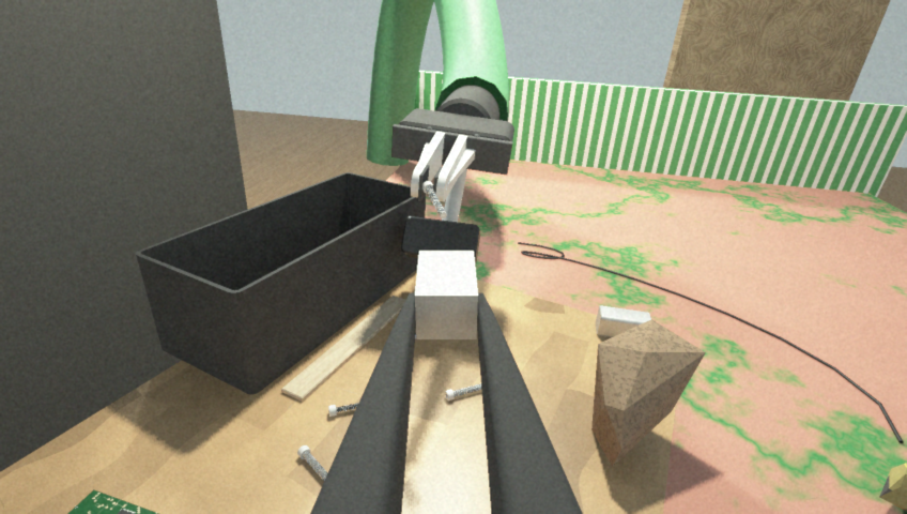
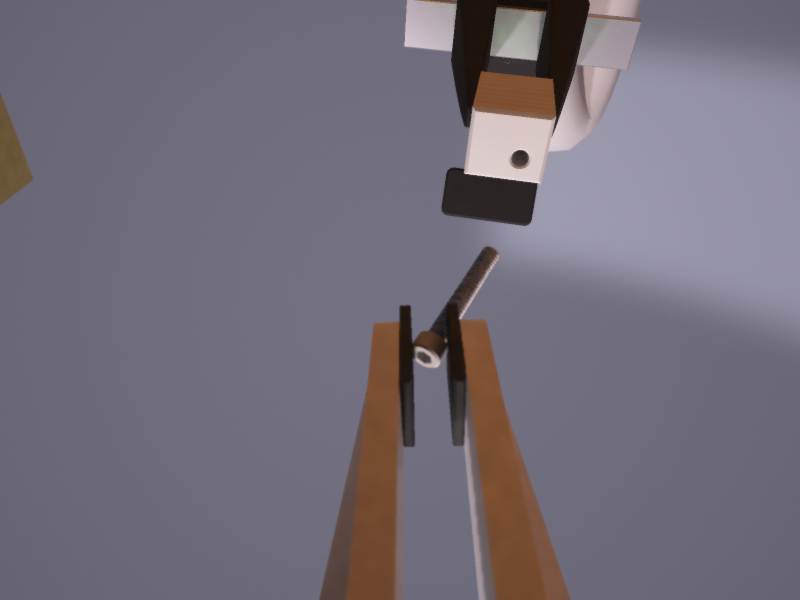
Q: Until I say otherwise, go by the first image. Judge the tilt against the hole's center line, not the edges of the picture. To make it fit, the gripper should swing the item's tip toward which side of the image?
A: Left

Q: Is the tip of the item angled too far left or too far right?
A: Too far right

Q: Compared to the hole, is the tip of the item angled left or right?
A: Right.

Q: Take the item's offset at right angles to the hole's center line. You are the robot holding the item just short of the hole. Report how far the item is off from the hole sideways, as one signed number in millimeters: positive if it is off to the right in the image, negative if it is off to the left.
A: -5.5 mm

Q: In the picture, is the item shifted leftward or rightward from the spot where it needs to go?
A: It's shifted leftward.

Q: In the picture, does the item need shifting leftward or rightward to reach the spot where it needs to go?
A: It needs shifting rightward.

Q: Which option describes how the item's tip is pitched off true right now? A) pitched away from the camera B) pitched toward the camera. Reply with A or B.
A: A

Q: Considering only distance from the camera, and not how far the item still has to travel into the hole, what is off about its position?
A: It is too far from the camera

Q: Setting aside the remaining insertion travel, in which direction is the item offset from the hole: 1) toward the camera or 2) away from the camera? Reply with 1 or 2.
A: 2

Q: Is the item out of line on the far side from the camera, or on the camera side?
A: On the far side from the camera, 1.6 mm.
